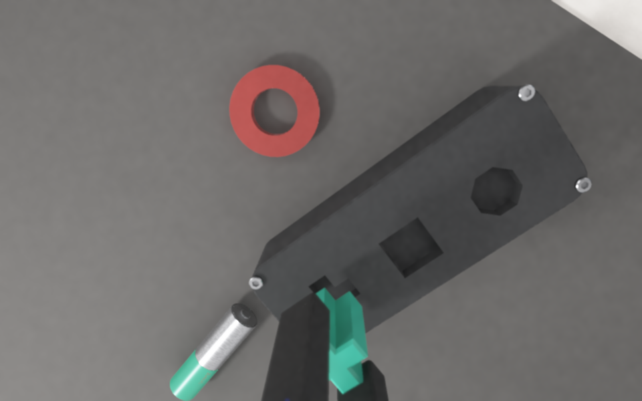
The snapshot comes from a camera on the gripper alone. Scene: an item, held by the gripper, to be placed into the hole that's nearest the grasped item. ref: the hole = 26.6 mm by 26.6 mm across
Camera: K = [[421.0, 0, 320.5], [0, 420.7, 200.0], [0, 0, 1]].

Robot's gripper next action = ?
It's lined up and straight, so push it straight in.
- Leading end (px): (333, 312)
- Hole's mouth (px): (332, 300)
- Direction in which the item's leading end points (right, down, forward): [0.03, -0.27, 0.96]
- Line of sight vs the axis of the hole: 28.8°
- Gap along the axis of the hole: 11.5 mm
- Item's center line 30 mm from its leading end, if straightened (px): (333, 351)
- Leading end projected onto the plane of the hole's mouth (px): (333, 300)
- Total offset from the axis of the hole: 0.3 mm
